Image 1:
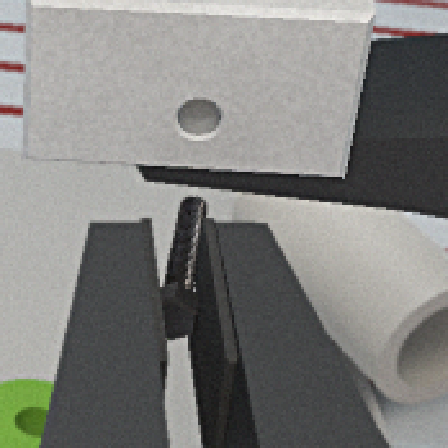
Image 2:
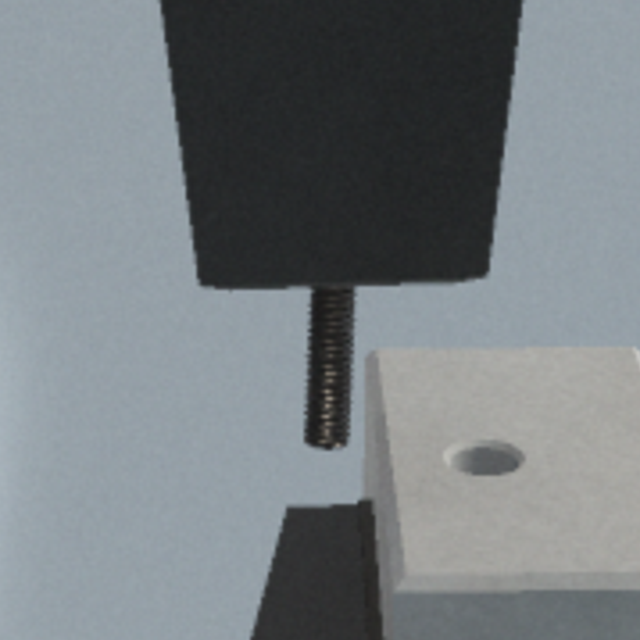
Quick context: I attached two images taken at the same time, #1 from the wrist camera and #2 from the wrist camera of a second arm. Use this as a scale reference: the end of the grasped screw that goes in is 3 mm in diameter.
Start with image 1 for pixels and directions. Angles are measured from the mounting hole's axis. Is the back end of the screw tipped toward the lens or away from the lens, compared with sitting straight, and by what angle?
Toward the lens, 3°
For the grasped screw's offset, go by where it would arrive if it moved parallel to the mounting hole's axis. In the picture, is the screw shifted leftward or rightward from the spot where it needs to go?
It's shifted leftward.
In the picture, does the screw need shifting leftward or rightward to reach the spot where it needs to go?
It needs shifting rightward.
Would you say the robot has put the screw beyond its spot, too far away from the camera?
Yes
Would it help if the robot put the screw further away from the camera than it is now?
No
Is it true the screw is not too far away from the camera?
No
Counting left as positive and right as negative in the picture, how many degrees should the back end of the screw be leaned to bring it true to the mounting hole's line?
-7°
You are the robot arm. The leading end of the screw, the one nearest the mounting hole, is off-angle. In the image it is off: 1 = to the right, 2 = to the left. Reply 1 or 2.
1
